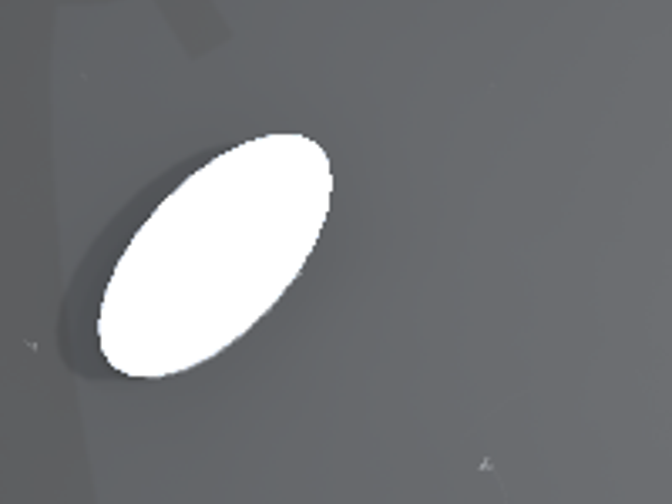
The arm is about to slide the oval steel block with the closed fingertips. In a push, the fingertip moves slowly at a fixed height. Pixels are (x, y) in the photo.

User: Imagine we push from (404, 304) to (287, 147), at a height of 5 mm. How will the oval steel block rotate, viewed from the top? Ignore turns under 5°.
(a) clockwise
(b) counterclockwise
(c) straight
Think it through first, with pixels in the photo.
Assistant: In the photo, it goes mostly up.
The center of mass is at (216, 257).
The push's line passes right of the center of mass.
Pushing up, right of the center of mass, turns it counterclockwise.
Answer: b
